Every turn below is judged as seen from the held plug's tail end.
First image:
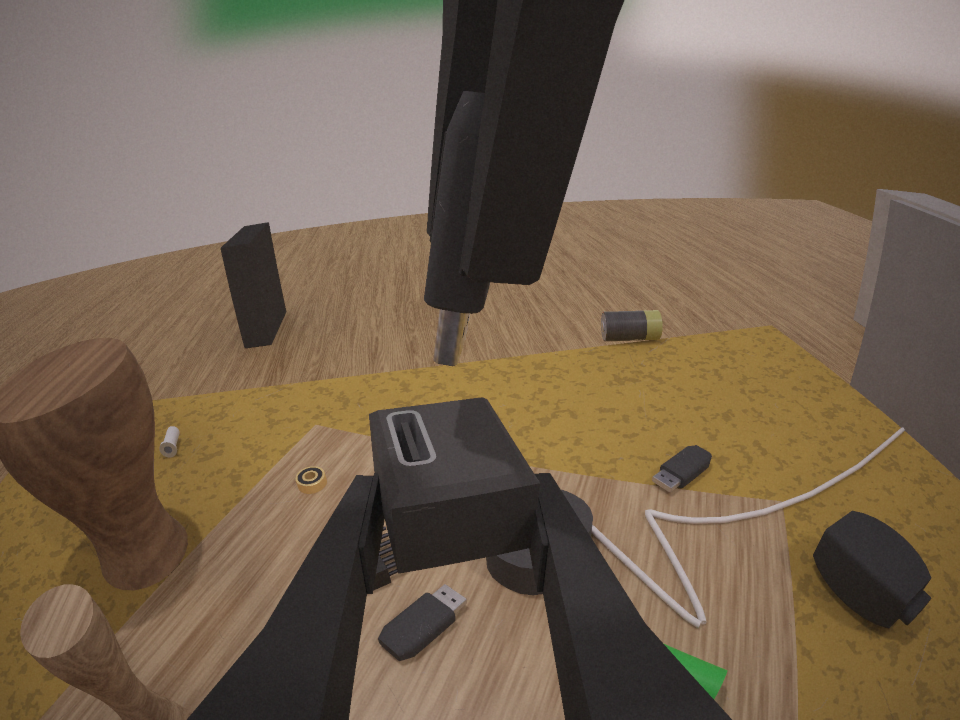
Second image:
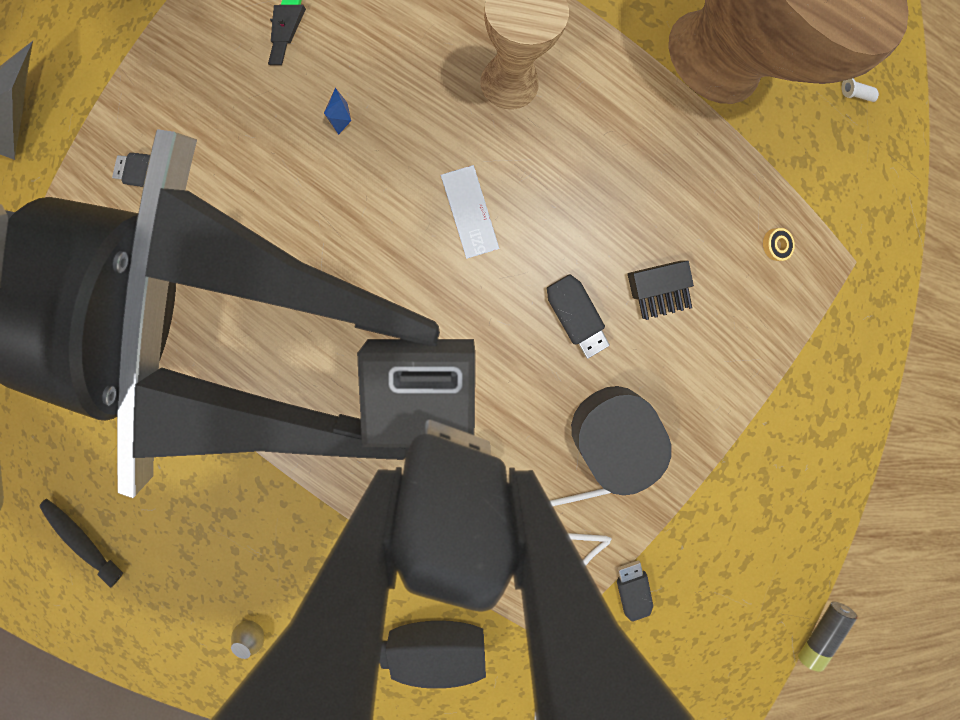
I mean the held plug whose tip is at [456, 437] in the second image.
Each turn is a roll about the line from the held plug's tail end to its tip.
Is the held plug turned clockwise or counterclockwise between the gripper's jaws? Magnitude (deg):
clockwise, 22 degrees

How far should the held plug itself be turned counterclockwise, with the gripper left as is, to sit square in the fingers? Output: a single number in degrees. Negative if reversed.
22
